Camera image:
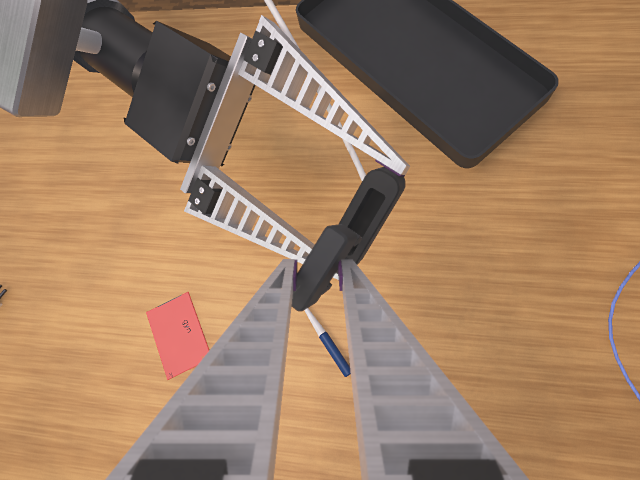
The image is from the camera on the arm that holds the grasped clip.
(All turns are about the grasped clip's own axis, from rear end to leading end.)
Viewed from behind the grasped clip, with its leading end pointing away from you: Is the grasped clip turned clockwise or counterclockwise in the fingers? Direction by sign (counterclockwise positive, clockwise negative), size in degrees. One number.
-33
